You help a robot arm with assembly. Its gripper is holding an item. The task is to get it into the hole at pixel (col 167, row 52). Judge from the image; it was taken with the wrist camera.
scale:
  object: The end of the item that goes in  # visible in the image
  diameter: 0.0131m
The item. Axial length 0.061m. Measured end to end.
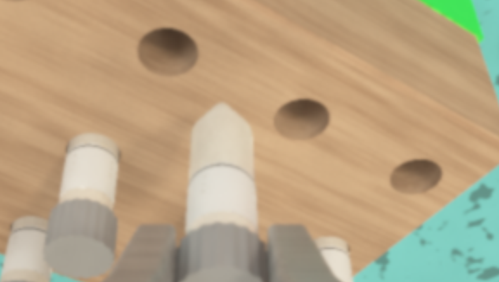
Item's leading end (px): (221, 109)
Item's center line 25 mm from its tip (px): (221, 174)
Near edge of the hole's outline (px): (167, 27)
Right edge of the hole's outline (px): (198, 53)
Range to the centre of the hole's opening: 18.7 cm
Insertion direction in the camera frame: [-0.01, -0.76, 0.65]
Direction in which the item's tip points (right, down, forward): [0.00, -0.62, 0.78]
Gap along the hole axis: 11.9 mm
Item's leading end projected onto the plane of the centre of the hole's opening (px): (221, 75)

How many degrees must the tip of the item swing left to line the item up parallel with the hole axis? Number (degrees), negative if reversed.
1

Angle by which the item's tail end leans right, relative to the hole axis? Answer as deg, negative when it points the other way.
-1

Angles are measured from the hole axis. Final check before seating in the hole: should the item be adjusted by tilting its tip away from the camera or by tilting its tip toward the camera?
It should be adjusted by tilting its tip 11° toward the camera.

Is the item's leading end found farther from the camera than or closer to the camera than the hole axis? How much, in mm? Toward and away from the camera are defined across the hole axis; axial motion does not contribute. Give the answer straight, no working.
6.0 mm farther
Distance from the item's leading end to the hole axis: 13.9 mm
